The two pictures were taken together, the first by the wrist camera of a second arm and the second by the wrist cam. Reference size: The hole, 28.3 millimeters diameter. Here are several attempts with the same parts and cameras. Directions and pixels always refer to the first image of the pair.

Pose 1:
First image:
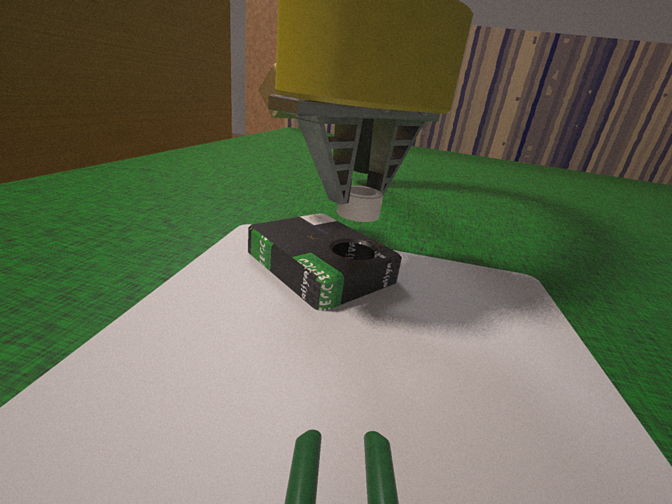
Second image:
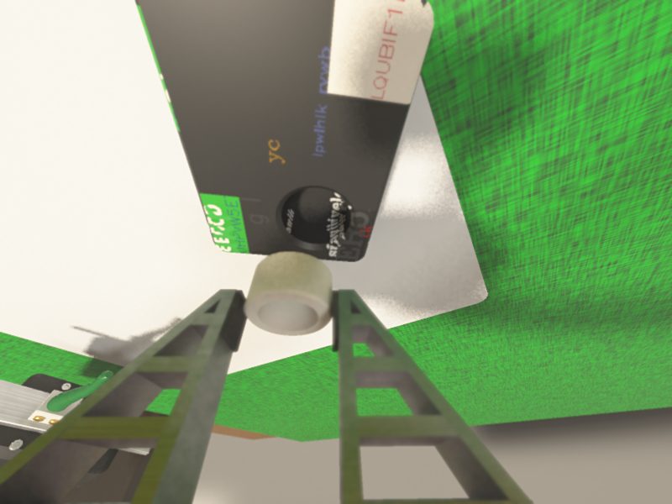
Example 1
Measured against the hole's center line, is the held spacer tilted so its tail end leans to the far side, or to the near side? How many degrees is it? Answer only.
0°
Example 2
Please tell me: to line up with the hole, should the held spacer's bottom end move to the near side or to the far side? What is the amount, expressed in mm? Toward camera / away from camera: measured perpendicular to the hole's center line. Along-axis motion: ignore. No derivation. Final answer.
Far side, 7.2 mm
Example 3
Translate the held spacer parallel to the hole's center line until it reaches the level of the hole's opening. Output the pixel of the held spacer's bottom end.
(352, 253)
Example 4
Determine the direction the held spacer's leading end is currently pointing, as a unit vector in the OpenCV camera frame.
[-0.12, 0.90, 0.42]

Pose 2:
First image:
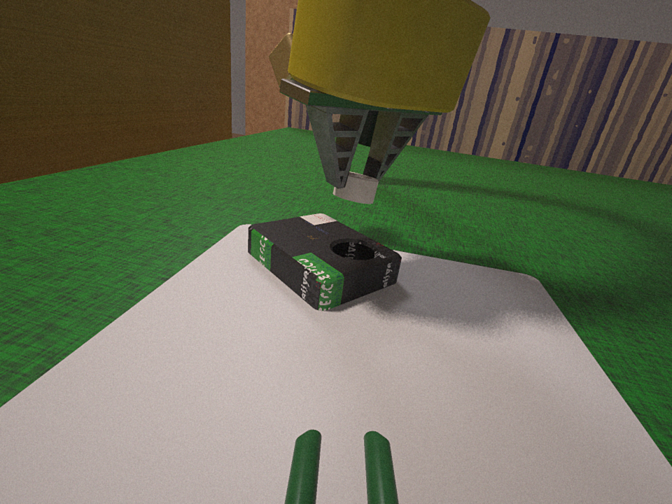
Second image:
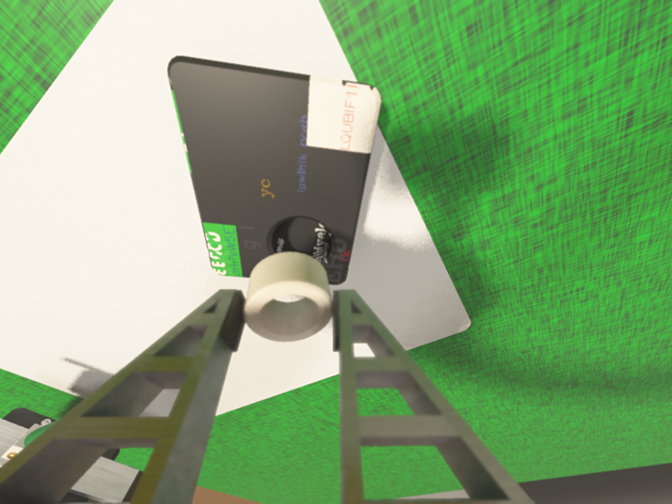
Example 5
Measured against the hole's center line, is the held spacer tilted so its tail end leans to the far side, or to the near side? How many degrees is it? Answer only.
Far side, 7°
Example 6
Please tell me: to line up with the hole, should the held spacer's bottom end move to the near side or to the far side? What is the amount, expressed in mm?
Near side, 4.3 mm
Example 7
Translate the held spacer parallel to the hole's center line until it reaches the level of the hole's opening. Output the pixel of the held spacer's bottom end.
(346, 244)
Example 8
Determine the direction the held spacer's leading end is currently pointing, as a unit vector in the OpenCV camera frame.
[-0.22, 0.93, 0.30]

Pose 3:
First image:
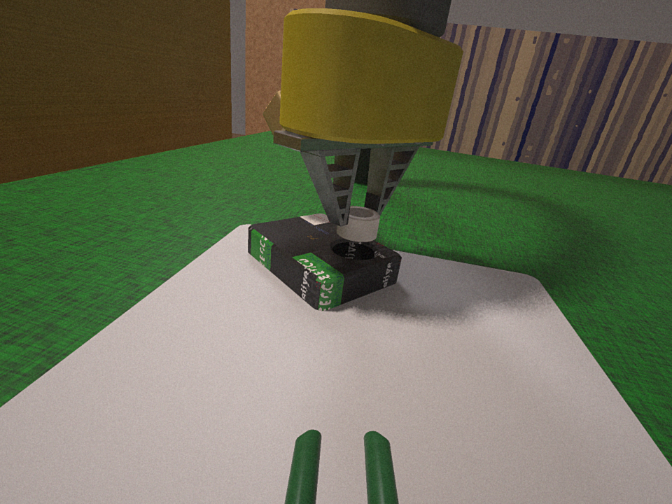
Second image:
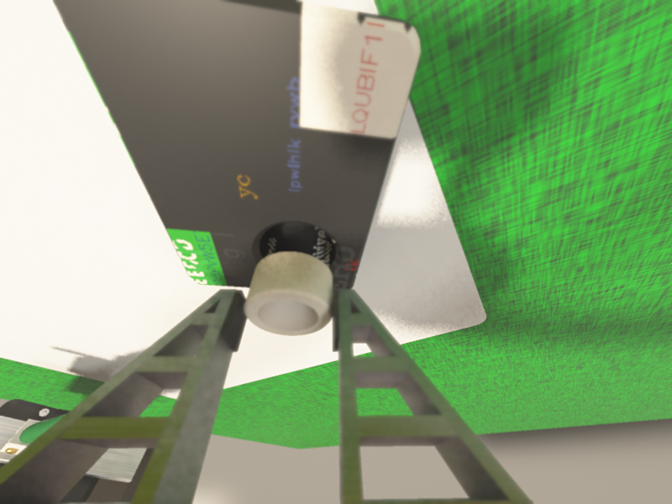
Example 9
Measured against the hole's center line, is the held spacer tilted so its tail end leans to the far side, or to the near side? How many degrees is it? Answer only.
0°
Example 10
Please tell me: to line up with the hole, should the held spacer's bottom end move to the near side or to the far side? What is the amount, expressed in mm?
0.0 mm
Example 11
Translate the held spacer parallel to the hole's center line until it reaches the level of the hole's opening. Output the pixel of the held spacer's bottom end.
(354, 248)
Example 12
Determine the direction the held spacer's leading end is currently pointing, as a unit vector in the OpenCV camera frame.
[-0.12, 0.90, 0.42]
